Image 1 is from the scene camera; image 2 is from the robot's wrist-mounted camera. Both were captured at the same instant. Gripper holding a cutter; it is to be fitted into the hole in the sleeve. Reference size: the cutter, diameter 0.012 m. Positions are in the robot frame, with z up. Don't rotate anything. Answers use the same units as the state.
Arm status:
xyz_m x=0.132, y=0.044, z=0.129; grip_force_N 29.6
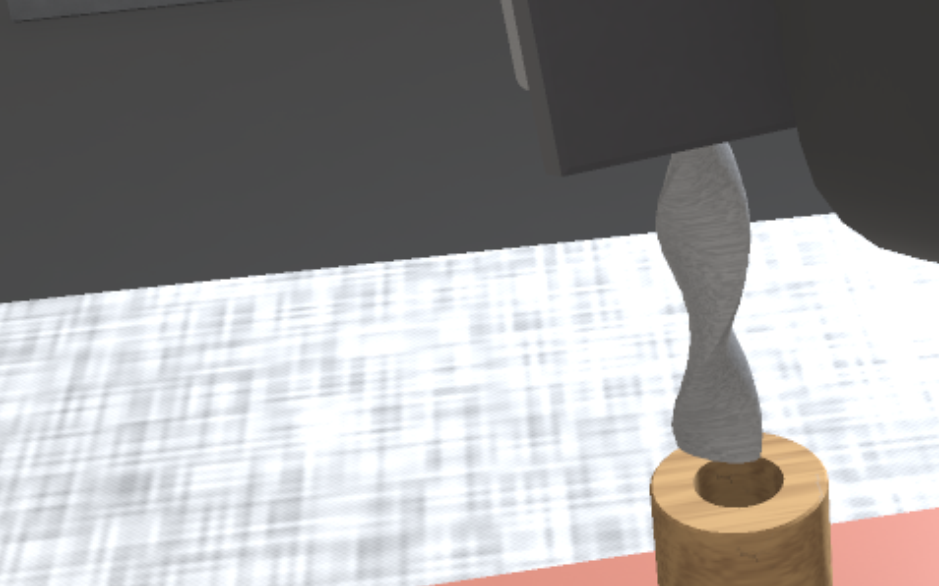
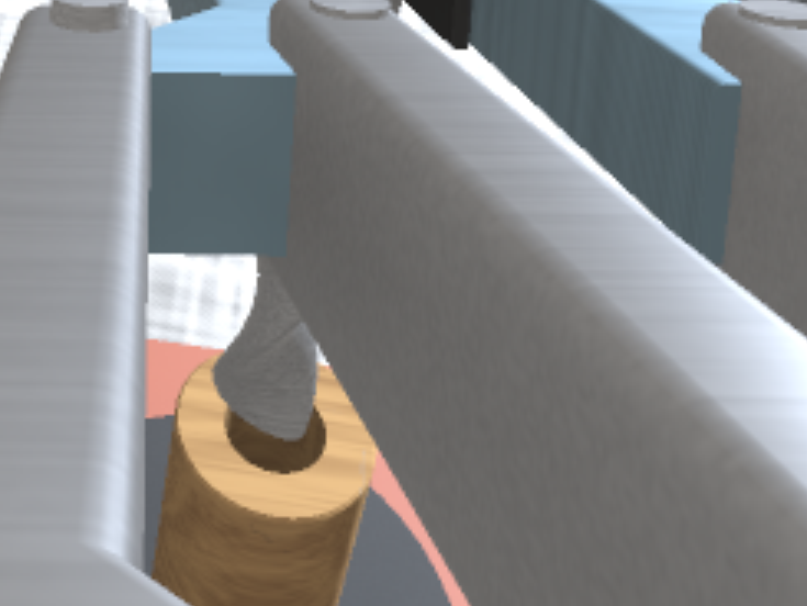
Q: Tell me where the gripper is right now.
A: x=0.132, y=0.044, z=0.129
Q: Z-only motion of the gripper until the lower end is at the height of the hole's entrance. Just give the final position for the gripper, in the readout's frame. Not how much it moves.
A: x=0.132, y=0.044, z=0.121
